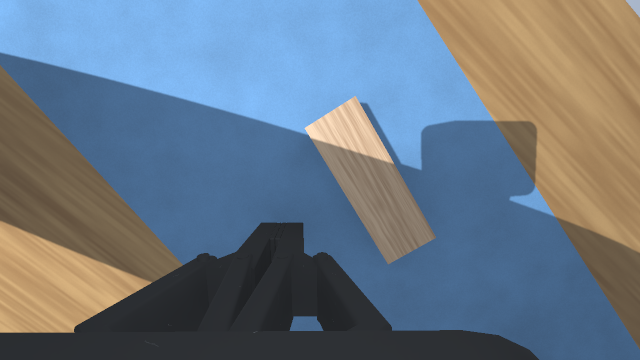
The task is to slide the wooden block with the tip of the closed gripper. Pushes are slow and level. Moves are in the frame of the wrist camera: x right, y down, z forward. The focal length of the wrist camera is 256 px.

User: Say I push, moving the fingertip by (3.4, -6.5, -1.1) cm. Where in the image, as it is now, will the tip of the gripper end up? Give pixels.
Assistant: (343, 120)

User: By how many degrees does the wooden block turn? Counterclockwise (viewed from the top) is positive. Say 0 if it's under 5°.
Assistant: -34

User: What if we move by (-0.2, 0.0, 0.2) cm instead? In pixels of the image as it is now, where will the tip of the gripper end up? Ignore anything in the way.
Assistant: (279, 238)

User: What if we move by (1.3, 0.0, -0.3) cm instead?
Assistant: (304, 240)

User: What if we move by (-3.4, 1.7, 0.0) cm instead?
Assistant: (223, 268)
